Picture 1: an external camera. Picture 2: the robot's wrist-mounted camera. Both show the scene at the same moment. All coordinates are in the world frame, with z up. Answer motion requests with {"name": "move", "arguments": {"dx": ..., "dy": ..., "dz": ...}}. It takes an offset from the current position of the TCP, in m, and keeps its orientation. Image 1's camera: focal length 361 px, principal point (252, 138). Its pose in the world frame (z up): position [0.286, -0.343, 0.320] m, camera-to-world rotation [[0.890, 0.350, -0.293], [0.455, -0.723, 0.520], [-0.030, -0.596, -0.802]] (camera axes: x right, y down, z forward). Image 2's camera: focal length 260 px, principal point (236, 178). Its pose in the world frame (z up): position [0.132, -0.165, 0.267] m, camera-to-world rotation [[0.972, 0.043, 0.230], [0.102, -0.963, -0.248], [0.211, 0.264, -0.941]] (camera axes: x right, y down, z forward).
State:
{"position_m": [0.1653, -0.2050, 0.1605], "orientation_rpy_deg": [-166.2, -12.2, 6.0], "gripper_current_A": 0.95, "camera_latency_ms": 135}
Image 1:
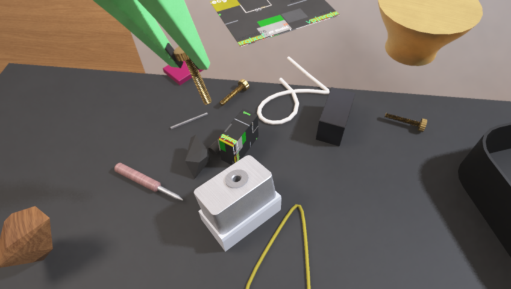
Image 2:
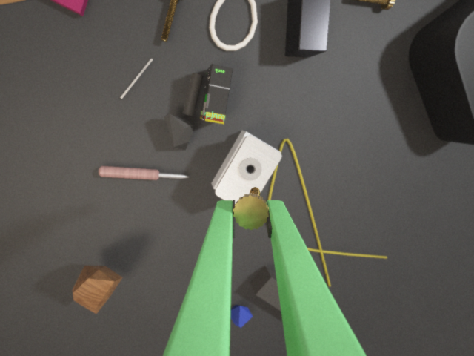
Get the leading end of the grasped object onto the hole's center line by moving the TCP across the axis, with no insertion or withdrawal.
{"name": "move", "arguments": {"dx": 0.0013, "dy": 0.0033, "dz": 0.0000}}

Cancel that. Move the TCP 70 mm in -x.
{"name": "move", "arguments": {"dx": -0.0700, "dy": 0.0000, "dz": 0.0000}}
